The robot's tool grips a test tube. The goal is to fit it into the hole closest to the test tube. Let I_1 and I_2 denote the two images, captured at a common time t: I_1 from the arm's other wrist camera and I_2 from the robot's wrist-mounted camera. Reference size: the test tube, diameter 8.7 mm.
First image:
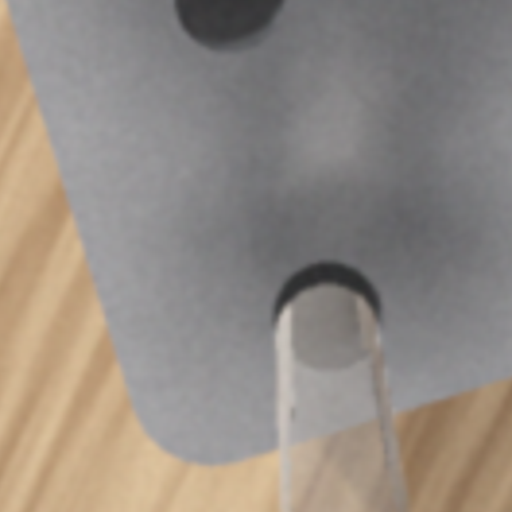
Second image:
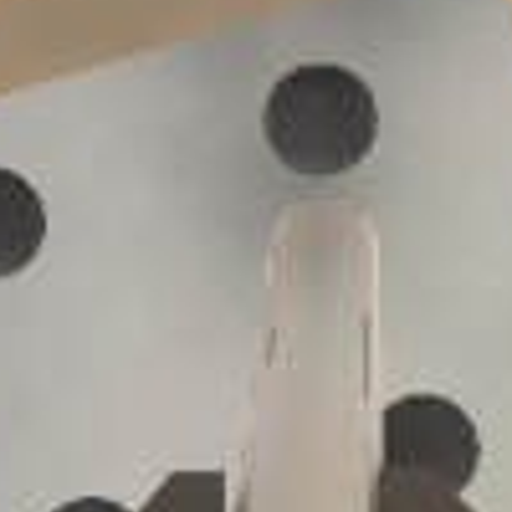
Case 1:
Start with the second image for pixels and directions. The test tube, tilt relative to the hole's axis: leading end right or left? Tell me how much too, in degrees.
2.6 degrees right
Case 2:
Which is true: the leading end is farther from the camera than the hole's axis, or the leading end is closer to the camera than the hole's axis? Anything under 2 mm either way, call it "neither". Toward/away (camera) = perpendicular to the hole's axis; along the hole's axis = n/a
farther
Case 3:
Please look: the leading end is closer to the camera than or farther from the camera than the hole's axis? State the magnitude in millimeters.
5.0 mm farther
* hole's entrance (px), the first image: (328, 316)
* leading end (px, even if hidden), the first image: (327, 332)
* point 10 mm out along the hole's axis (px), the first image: (327, 357)
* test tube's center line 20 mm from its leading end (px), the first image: (337, 433)
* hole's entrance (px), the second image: (320, 119)
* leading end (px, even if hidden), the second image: (324, 242)
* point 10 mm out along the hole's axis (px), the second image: (323, 154)
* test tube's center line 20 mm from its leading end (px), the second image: (318, 343)
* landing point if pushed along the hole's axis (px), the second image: (320, 174)
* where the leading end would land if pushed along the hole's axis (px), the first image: (328, 263)
